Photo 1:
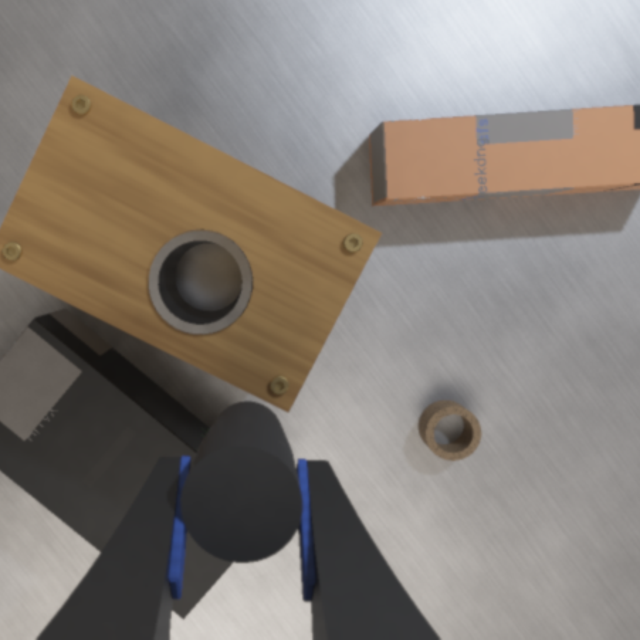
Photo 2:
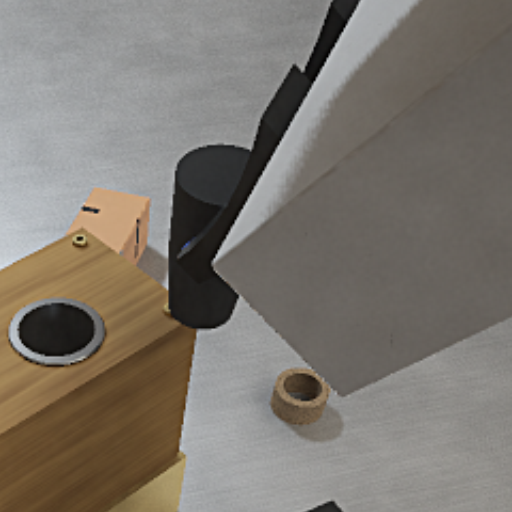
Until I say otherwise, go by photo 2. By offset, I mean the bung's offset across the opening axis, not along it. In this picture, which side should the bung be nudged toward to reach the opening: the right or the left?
It should be nudged toward the left.
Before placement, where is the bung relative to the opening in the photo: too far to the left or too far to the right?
It's too far to the right.
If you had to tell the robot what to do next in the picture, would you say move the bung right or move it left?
I'd say move it left.
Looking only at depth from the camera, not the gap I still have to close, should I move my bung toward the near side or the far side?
Toward the far side.
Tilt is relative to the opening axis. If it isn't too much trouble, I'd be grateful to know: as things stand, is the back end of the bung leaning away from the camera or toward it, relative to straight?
Toward
